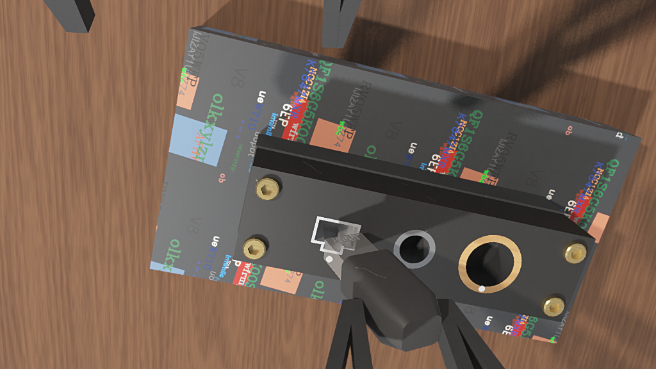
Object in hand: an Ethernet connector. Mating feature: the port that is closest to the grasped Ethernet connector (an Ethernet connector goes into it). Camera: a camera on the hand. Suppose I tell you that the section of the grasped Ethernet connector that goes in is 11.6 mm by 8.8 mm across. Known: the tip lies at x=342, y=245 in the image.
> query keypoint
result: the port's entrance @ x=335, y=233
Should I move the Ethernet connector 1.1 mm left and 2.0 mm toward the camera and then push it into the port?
Not yet. Tilt the Ethernet connector's rear end 18° left and 10° toward the camera, pivoting on its tip. Roll it 13° clockwise, as seen from its rear end. Then make that move, and push it straight in.
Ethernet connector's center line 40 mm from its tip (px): x=414, y=325
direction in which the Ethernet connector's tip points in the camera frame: [-0.40, -0.37, 0.84]
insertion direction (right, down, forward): [-0.06, -0.31, 0.95]
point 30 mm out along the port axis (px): x=345, y=281
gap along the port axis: 4.8 mm
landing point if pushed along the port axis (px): x=340, y=238
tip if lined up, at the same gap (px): x=337, y=240
